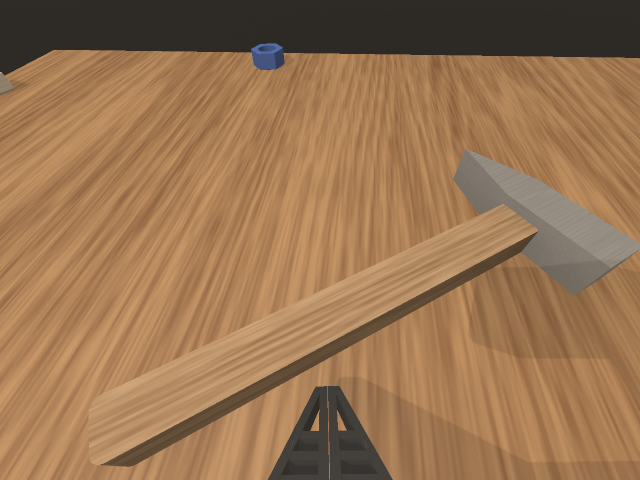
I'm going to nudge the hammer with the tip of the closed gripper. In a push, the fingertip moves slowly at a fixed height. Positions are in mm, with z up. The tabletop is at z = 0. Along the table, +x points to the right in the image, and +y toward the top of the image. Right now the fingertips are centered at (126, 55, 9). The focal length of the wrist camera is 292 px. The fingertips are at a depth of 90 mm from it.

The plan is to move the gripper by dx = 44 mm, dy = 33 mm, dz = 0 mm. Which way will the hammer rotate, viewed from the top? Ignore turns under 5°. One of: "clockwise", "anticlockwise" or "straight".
straight

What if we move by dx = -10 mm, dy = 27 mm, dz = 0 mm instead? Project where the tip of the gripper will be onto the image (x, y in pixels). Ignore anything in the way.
(300, 311)
